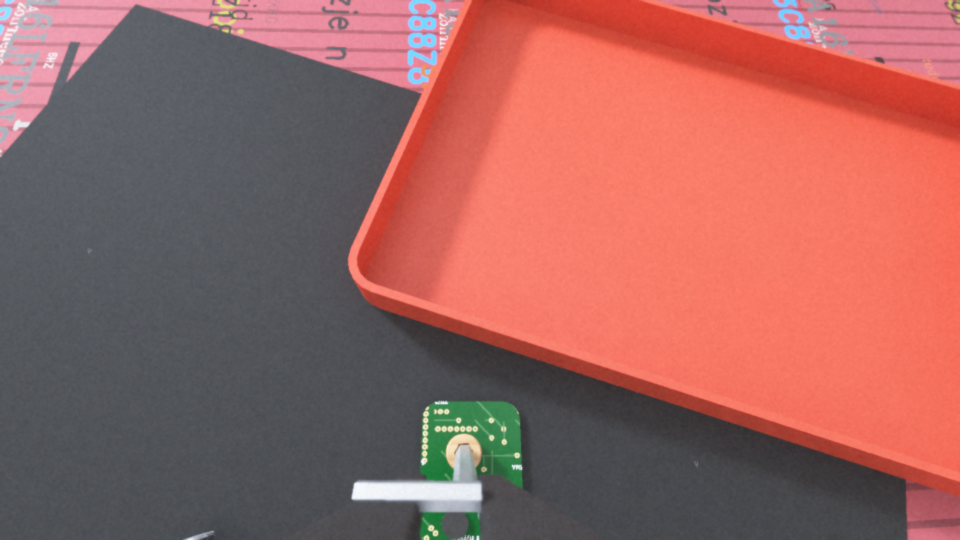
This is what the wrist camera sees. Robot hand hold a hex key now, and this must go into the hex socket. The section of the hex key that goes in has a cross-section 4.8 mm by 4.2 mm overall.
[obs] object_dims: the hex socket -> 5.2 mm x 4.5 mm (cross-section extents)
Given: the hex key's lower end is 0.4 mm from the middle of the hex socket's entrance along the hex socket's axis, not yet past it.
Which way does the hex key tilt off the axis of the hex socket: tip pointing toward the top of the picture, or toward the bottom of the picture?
up
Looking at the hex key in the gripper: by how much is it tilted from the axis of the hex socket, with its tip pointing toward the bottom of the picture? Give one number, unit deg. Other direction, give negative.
-5.5
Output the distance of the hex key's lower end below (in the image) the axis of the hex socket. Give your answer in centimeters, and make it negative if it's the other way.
0.00
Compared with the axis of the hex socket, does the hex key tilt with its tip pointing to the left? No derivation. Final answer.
no
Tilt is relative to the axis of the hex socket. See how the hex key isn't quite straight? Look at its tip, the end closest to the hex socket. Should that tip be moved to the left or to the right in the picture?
Left
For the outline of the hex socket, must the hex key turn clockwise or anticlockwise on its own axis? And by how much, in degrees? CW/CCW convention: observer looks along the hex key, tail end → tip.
0.6 deg anticlockwise
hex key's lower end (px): (464, 452)
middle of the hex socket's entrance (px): (464, 452)
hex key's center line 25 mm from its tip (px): (464, 468)
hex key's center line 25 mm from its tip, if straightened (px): (469, 456)
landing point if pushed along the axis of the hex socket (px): (464, 452)
